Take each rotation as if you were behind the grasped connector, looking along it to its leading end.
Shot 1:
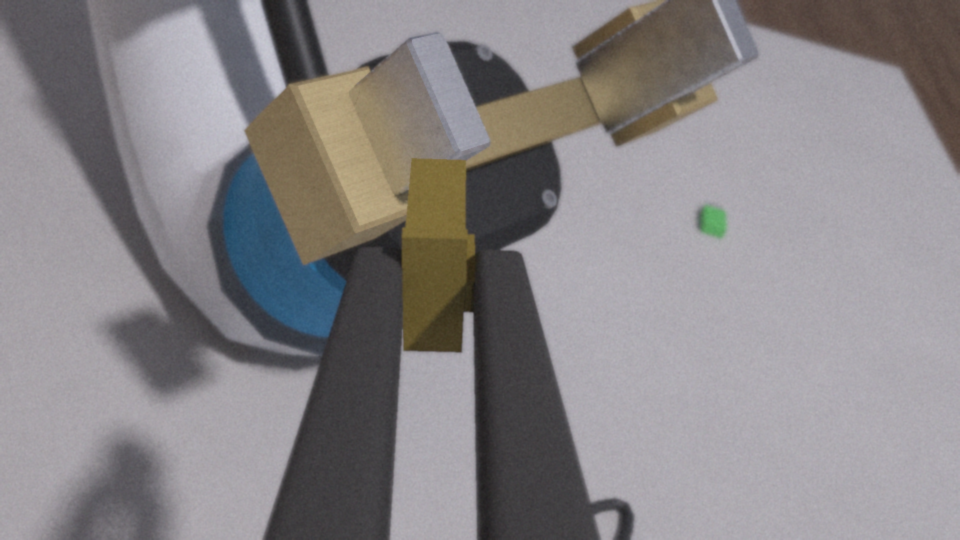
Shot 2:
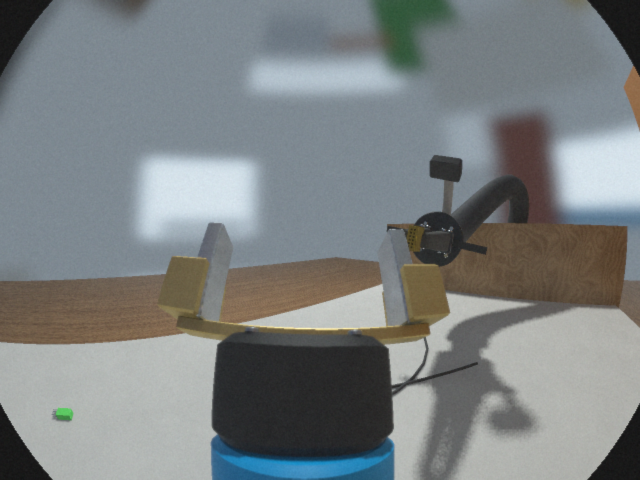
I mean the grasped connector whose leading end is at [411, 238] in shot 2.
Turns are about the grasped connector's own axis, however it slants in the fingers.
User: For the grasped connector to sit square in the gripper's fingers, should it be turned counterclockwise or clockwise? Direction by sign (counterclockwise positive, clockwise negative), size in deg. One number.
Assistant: 0
